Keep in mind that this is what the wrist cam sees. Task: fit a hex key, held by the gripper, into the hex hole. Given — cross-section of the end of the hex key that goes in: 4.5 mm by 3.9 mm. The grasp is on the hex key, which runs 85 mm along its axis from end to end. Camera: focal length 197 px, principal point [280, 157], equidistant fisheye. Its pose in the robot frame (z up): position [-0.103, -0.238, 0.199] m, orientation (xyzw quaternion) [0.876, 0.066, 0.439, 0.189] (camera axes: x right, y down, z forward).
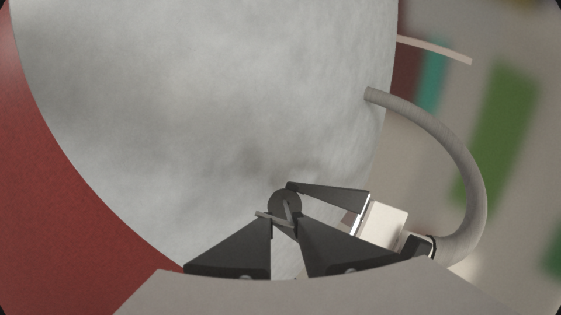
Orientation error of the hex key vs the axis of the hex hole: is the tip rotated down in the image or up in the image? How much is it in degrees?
up, 3 degrees

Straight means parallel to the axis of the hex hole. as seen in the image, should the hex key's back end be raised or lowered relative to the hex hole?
it should be raised.

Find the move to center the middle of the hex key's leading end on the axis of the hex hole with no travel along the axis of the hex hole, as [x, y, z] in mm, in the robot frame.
[1.6, -2.4, 4.2]

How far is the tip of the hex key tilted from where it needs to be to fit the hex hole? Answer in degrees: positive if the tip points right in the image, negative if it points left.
-6°

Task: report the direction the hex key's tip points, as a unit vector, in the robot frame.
[0.77, -0.28, -0.58]

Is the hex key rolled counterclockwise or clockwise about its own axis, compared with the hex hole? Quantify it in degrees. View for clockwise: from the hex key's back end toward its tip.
Unclear from this view: probably between 40 degrees clockwise and 24 degrees counterclockwise. I'd look again from closer, or from another side.

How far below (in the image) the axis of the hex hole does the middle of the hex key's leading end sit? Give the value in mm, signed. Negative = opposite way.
-3.8

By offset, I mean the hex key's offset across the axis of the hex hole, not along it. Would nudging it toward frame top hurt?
Yes

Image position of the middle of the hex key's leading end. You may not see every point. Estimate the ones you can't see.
[284, 201]

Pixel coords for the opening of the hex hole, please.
[287, 203]

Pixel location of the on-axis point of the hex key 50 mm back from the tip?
[287, 213]

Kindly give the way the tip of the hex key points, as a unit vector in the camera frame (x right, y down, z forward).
[-0.04, 0.00, 1.00]

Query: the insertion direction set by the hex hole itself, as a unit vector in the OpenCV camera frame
[0.06, 0.04, 1.00]

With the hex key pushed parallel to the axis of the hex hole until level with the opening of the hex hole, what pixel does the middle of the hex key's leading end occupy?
[284, 200]

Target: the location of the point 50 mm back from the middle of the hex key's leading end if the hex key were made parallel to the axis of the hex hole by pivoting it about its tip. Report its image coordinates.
[282, 210]
